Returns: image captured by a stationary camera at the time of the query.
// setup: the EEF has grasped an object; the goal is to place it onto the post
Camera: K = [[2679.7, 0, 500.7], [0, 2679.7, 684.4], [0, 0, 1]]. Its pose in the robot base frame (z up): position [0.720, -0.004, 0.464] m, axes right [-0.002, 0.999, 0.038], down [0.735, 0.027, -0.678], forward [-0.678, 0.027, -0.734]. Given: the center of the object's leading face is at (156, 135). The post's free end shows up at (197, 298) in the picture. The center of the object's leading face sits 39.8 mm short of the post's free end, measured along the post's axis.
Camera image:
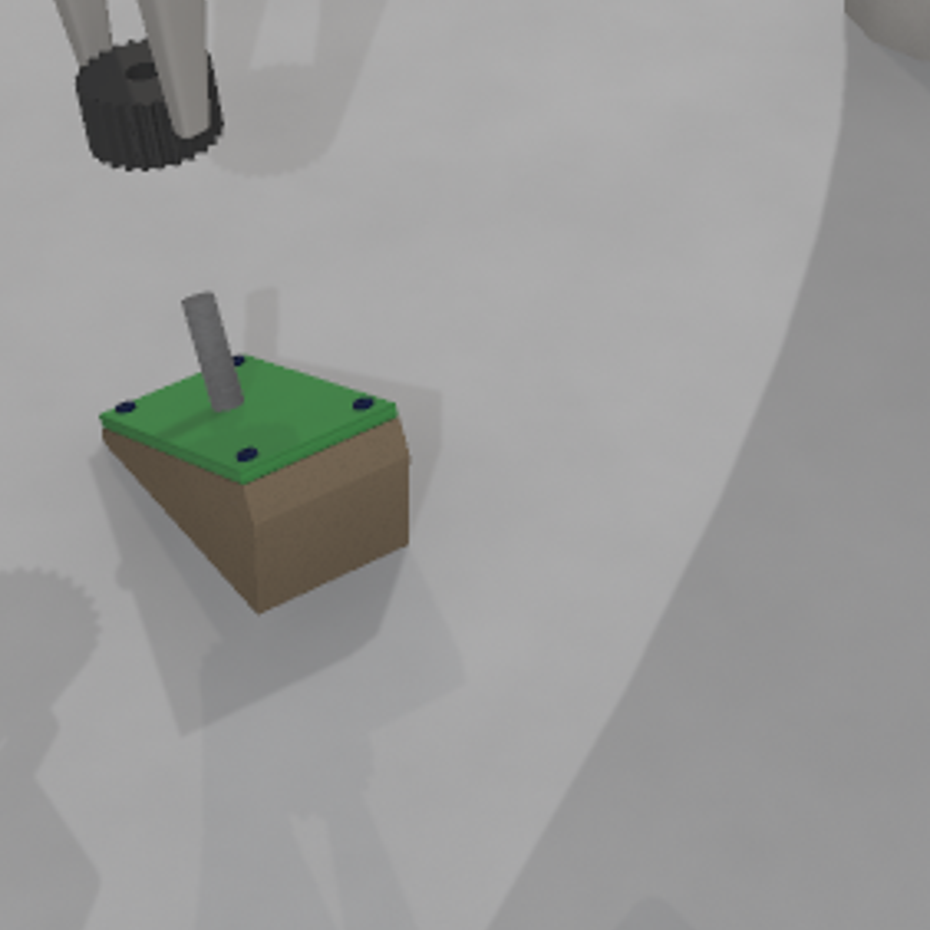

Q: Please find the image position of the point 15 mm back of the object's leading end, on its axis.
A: (144, 79)

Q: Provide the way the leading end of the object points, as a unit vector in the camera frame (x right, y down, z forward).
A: [0.10, 0.74, 0.67]

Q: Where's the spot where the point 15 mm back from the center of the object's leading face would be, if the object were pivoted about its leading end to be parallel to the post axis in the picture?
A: (138, 73)

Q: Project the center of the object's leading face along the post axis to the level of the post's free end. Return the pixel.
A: (201, 292)

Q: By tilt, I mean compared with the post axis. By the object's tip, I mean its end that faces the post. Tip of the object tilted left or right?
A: Left

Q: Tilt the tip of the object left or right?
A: Right

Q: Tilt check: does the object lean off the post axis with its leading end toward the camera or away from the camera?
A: away

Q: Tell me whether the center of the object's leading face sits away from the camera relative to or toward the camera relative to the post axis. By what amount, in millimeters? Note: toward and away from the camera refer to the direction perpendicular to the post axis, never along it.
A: Hard to tell from this view: somewhere between 6.0 mm toward and 7.0 mm away. I'd look again from closer, or from another side.

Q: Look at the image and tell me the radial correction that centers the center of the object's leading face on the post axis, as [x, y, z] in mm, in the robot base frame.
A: [3.8, -0.6, 1.3]

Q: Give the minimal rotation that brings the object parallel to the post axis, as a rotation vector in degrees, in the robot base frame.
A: [8, -16, -1]

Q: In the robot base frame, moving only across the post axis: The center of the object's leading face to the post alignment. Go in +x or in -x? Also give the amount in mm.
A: Unclear from this view: somewhere between 2.0 mm +x and 12.0 mm +x. I'd look again from closer, or from another side.

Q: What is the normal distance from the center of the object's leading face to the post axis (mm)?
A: 4.1 mm
